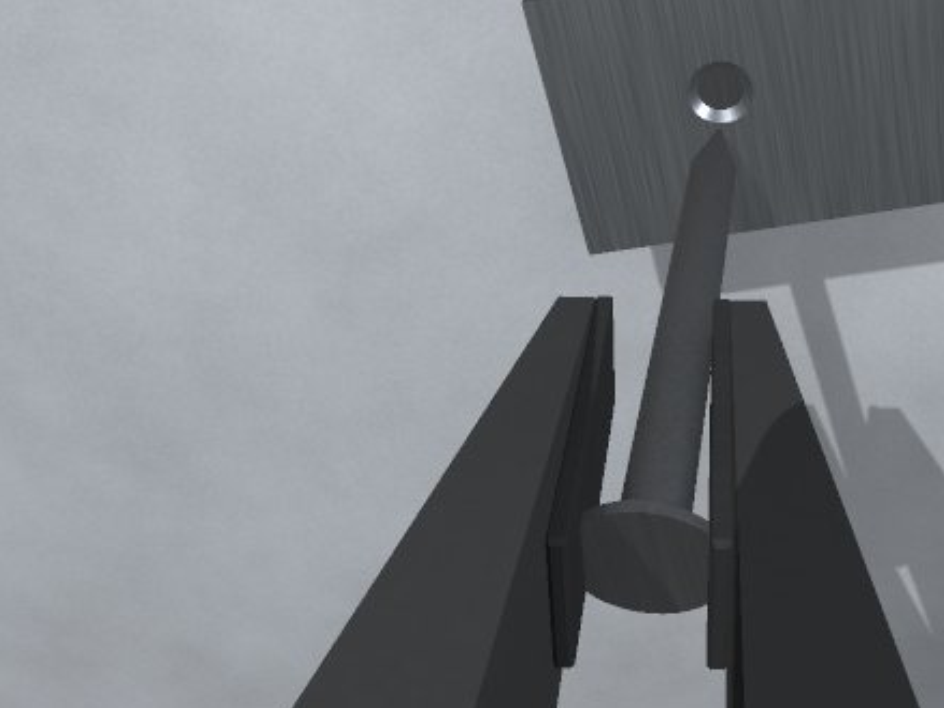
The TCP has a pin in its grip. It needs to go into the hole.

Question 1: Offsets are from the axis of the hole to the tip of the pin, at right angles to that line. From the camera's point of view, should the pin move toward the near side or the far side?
Toward the near side.
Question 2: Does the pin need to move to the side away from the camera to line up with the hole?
No
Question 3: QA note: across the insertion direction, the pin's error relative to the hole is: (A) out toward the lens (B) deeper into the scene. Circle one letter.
B
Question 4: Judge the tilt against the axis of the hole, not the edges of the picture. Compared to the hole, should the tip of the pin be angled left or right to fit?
Left.
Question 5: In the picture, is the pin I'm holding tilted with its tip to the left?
No
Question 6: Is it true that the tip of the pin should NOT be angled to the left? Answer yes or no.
no
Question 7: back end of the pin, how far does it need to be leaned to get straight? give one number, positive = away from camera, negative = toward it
-7°
